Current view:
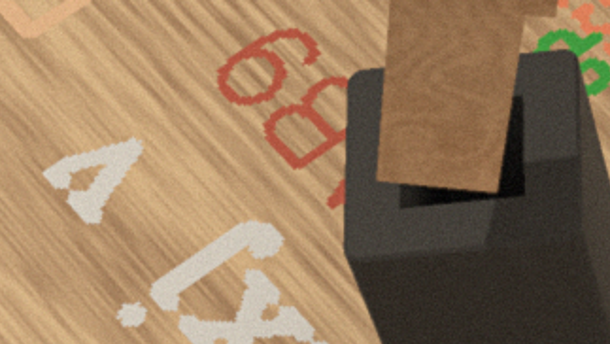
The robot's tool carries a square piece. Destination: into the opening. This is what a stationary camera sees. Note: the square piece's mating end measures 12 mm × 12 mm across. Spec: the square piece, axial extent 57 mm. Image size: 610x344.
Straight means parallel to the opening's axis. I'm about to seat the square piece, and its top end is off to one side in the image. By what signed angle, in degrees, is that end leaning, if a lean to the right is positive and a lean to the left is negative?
11°

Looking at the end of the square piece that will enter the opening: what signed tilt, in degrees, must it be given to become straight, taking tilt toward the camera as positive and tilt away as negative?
14°

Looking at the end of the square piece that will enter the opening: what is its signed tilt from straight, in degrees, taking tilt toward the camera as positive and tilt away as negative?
-14°

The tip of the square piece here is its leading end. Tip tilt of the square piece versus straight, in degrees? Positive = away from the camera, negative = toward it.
+14°

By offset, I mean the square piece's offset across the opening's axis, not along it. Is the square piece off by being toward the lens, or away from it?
Toward the lens, 4.8 mm.

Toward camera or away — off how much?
4.8 mm toward the camera.

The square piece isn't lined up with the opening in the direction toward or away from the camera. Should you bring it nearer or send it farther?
Farther

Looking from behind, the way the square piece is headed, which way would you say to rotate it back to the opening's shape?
Counterclockwise.

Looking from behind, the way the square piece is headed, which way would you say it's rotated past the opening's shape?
Clockwise.

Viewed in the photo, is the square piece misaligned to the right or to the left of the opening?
Left

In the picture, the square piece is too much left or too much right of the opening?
Too much left

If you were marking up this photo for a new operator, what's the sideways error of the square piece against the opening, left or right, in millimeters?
Left, 1.5 mm
